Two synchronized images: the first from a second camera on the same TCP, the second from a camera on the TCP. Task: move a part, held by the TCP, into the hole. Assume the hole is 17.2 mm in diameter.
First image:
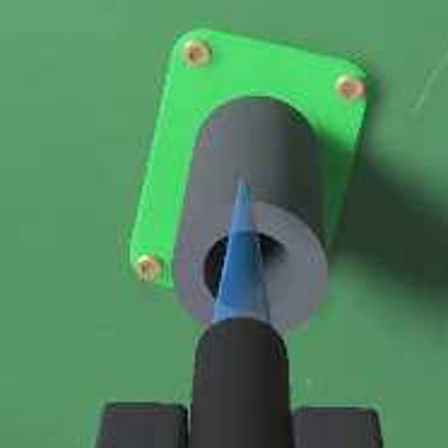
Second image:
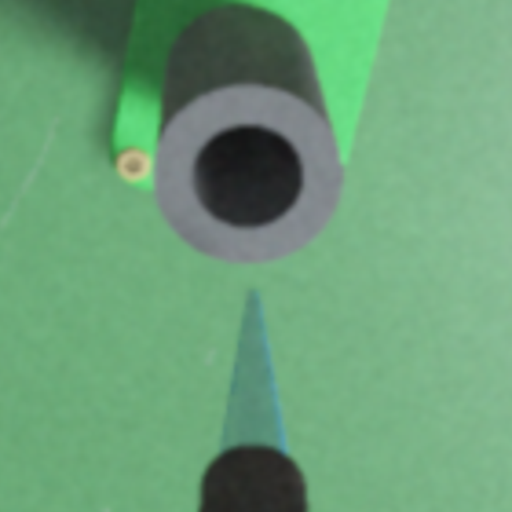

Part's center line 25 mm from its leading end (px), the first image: (243, 258)
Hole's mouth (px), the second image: (247, 176)
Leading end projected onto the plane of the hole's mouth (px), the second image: (252, 289)
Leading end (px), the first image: (244, 183)
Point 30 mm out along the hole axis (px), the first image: (242, 375)
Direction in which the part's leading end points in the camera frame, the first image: [0.05, -0.29, 0.96]
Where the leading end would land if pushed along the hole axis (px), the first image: (245, 179)
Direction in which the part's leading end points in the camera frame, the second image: [0.03, -0.27, 0.96]
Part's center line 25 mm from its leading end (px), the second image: (253, 379)
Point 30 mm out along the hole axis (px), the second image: (254, 265)
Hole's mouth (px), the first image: (248, 272)
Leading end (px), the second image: (252, 293)

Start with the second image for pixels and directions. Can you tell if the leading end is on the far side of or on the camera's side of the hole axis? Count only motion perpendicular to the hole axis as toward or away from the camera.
Far side

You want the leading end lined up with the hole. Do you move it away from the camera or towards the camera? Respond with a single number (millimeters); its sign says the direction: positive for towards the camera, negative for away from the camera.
18.9
